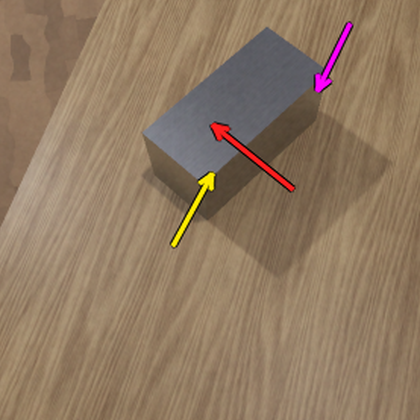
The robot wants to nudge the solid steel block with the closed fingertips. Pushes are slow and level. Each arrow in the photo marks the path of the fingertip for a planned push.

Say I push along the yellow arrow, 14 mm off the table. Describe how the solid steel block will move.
It slides along with almost no turn.
